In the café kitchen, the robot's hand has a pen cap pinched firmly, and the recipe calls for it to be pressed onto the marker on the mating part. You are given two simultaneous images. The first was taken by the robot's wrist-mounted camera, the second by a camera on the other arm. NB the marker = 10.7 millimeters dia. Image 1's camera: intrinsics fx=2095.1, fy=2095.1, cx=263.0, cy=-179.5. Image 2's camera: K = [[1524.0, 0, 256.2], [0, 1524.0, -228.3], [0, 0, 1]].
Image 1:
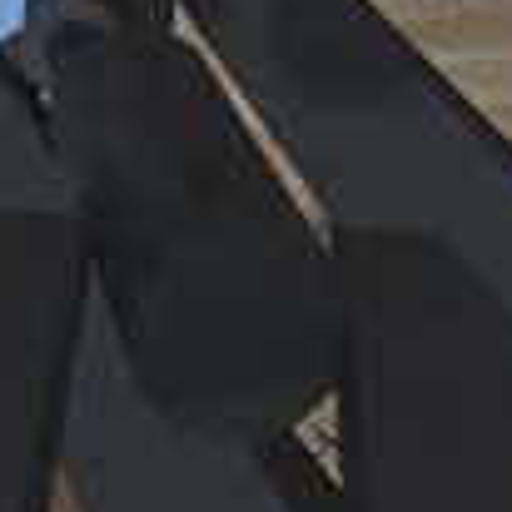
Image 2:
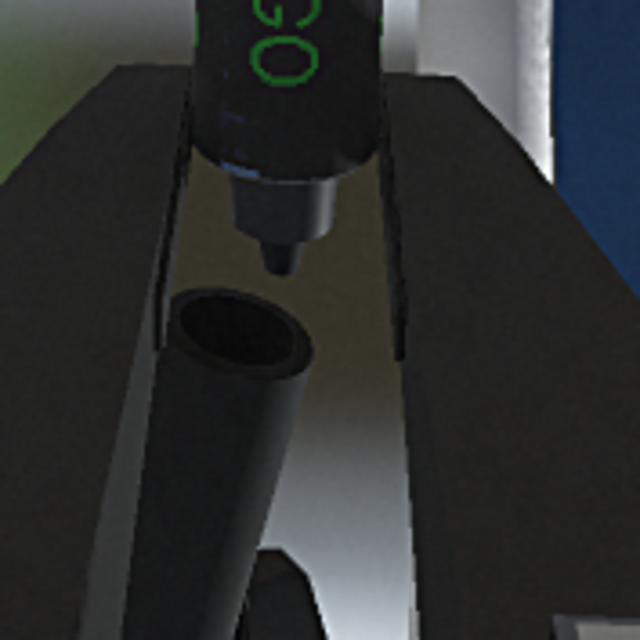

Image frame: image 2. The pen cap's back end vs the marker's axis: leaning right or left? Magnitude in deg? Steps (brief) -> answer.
Leading end at (238, 329)
30 mm back along its center line: (161, 606)
If it were straight, that would be at (231, 609)
The difference has a component of 69.8 px left
At about 10.34 px/mm, that's 69.8 / 10.34 = 6.8 mm
Its back end leans asin(6.8 / 30) = 13° that way, so its leading end points right
So: Left, 13 degrees
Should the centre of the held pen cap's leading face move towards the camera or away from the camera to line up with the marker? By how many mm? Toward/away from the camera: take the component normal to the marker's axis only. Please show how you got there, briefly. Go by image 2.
Image 2: leading end at (238, 329), marker at (281, 267)
Image 1: leading end at (134, 109), marker at (67, 70)
Let g be the gap along the axis, d the offset away from image 2's camera, and s the offset to the right in image 2
s ≈ -3.9 mm
In image 2 it looks 5.6 mm out along the axis: 0.87 g - 0.49 d - 0.01 s = 5.6
In image 1 it looks 6.3 mm across the axis (right is positive): -0.73 d - 0.69 s = 6.3
Solving: g = 3.6 mm, d = -4.9 mm
So: Away, 4.9 mm
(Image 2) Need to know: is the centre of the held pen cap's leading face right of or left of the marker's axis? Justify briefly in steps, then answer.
Leading end at (238, 329), marker at (281, 267)
Gap along the axis ≈ 3.6 mm
Pushed straight on, it lands at (238, 294)
Its miss has a component of 41.4 px left
Scale that way ≈ 10.63 px/mm
Offset = 41.4 / 10.63 = 3.9 mm
So: Left
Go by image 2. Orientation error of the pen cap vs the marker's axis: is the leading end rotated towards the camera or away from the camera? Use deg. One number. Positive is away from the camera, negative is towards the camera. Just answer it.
2
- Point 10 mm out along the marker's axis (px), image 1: (56, 117)
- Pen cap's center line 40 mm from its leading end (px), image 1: (220, 288)
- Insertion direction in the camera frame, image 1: [0.00, -0.27, 0.96]
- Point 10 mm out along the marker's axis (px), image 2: (278, 361)
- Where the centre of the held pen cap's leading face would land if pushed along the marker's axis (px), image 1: (136, 92)
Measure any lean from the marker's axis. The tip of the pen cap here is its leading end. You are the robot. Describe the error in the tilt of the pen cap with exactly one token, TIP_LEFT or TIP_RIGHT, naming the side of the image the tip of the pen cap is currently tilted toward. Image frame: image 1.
TIP_LEFT
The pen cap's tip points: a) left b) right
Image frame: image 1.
a
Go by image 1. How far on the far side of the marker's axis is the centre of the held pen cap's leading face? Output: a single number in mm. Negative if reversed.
0.9
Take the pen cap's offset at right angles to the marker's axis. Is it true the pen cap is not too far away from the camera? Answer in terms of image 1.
No
